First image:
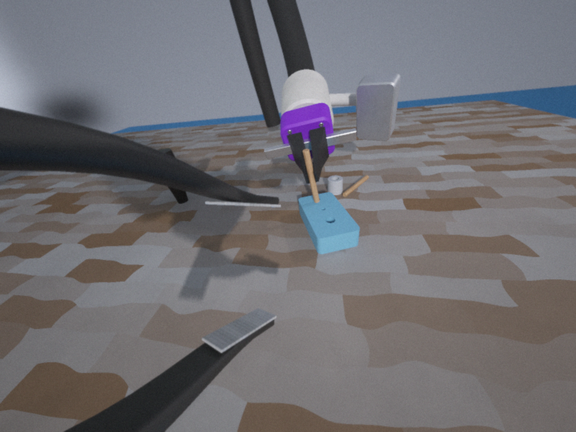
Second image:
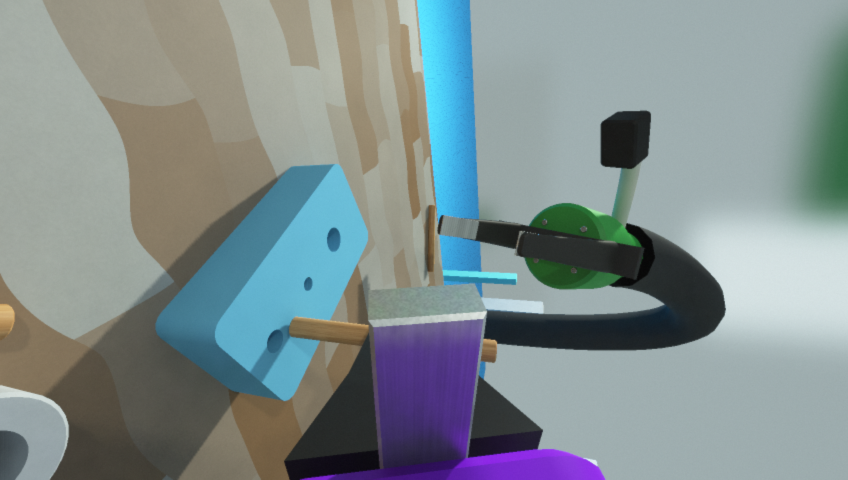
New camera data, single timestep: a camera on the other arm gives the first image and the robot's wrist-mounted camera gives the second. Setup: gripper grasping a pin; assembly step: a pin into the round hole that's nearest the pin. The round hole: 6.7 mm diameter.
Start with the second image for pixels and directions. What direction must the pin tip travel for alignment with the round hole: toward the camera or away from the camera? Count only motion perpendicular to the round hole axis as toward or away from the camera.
toward

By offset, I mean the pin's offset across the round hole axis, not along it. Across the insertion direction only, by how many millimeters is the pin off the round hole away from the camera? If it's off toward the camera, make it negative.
+4.8 mm

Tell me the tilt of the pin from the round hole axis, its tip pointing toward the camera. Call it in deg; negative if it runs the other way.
11

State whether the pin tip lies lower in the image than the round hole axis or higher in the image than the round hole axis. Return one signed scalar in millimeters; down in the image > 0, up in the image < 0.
-4.8

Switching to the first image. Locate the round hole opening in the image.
(317, 199)

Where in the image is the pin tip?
(316, 201)

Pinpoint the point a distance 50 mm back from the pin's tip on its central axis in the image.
(308, 161)

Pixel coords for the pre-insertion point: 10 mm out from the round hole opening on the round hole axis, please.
(316, 191)

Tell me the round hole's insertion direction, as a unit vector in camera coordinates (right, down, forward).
[0.11, 0.82, 0.57]

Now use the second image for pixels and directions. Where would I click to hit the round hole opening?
(275, 341)

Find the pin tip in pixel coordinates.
(293, 326)

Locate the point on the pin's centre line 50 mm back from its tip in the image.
(454, 346)

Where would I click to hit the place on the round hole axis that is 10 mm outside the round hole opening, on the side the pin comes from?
(304, 345)

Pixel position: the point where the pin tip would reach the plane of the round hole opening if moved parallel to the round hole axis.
(289, 326)

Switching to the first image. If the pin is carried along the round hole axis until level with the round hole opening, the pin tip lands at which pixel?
(316, 202)
